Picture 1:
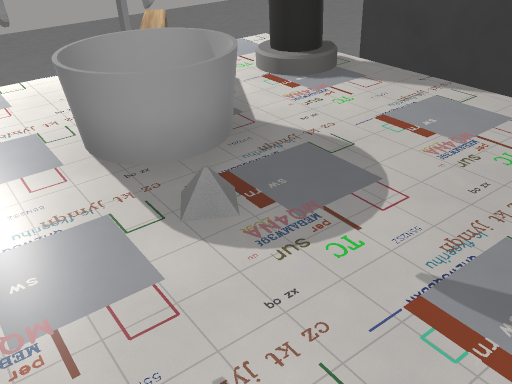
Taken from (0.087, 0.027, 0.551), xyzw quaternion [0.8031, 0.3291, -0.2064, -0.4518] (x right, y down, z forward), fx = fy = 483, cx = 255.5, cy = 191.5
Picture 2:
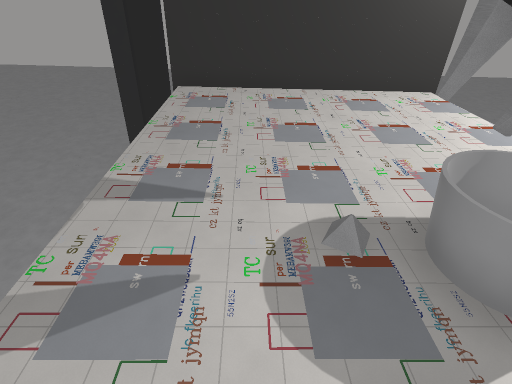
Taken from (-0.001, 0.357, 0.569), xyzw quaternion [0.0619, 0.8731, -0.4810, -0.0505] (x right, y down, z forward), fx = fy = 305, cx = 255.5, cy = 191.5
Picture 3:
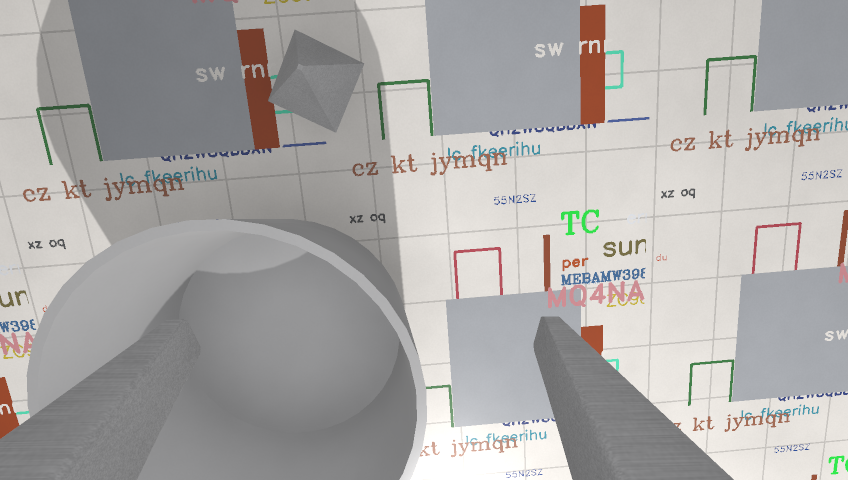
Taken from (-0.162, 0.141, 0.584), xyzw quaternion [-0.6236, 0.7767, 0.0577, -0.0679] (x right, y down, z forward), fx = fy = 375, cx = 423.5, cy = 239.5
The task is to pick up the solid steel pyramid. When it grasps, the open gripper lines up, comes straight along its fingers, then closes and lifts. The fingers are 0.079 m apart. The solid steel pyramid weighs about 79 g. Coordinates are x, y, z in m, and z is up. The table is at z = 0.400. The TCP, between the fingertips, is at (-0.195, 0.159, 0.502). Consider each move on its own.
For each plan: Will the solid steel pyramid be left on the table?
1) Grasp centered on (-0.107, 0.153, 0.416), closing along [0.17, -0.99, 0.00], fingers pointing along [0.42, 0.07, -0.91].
Yes.
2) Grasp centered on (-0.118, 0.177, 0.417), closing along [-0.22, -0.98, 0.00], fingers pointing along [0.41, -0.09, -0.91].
Yes.
